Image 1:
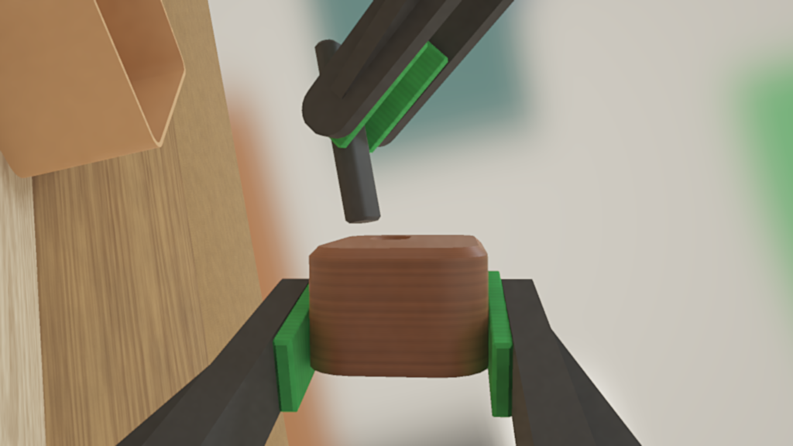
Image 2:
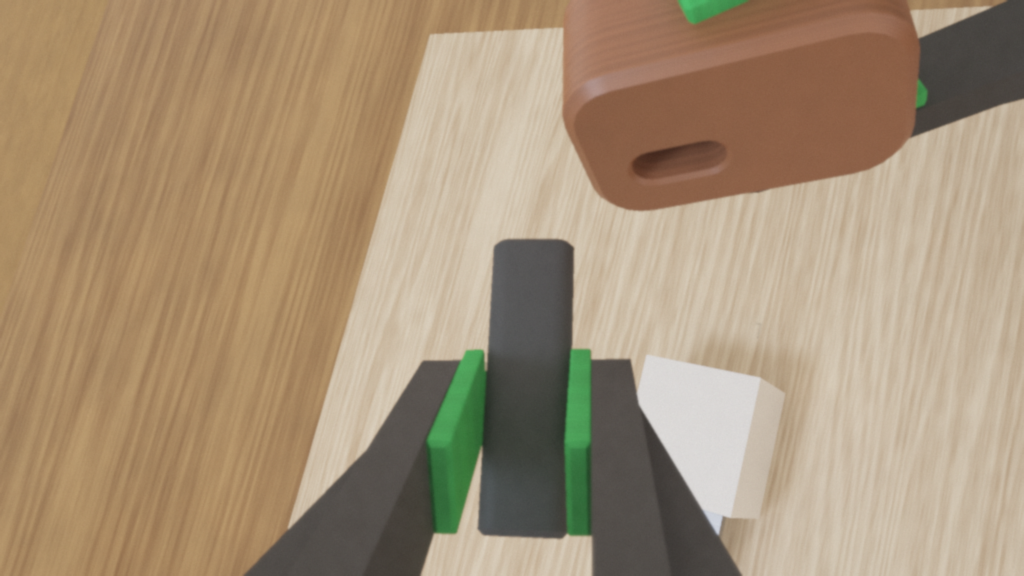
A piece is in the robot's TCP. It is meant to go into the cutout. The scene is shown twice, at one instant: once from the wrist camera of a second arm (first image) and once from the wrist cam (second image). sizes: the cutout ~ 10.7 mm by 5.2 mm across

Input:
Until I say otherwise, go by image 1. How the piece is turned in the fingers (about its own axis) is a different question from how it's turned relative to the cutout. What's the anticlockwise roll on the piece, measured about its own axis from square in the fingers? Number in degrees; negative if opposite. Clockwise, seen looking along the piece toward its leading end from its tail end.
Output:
0
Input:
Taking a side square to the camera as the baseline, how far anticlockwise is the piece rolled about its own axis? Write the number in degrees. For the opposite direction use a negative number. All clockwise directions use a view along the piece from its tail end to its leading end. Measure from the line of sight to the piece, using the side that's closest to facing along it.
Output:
-24
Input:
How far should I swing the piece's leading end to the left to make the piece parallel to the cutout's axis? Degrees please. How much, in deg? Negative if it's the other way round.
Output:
10
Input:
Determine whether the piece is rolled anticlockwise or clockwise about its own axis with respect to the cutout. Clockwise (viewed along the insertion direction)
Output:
Clockwise
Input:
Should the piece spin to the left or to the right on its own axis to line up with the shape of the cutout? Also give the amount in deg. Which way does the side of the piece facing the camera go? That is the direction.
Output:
15° right
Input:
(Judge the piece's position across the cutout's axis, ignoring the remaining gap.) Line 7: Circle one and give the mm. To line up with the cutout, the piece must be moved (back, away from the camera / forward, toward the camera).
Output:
Forward, toward the camera, 21 mm
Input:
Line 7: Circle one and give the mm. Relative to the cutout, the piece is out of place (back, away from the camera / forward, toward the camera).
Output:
Back, away from the camera, 21 mm
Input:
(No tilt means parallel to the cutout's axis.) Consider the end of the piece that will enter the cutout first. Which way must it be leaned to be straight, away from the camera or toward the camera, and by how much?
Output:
Away from the camera, 6°
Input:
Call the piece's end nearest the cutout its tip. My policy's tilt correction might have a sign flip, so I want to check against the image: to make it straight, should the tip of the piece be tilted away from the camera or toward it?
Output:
The tip should be tilted away from the camera.
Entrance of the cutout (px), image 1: [391, 237]
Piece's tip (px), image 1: [364, 221]
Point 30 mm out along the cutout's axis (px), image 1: [389, 52]
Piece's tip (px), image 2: [533, 243]
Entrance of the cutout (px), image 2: [679, 164]
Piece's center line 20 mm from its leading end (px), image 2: [527, 398]
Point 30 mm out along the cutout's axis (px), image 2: [700, 412]
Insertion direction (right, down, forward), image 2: [0.04, -0.86, 0.51]
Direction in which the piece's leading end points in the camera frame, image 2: [0.05, -0.94, 0.33]
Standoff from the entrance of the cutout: 2 mm
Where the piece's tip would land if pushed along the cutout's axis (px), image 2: [534, 230]
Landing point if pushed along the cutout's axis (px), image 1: [364, 232]
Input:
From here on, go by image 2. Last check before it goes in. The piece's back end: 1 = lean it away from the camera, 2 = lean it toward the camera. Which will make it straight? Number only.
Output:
2
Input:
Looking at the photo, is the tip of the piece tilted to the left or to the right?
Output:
To the right.
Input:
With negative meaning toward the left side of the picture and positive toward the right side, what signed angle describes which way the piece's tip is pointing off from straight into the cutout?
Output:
+2°
